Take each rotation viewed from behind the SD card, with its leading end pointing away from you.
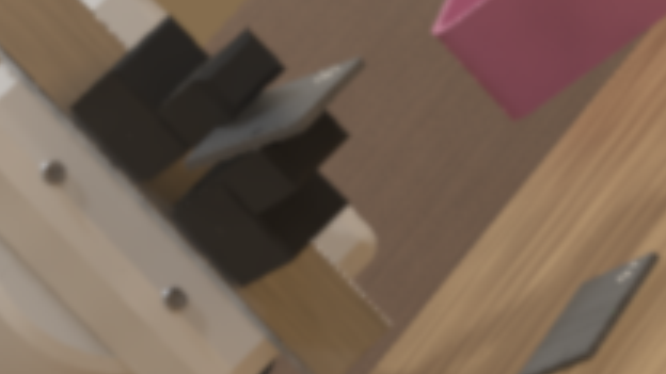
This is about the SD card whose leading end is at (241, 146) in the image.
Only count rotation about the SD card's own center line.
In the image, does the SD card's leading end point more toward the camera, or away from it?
Toward
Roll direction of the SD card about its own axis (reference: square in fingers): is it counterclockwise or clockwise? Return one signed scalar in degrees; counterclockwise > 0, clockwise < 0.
+19
